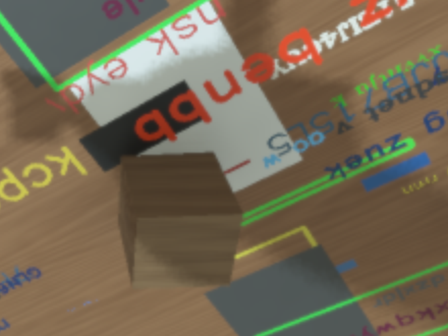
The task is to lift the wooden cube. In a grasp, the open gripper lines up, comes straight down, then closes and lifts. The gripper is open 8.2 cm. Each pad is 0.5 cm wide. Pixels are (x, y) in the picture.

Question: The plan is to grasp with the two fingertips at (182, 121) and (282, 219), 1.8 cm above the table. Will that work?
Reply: No
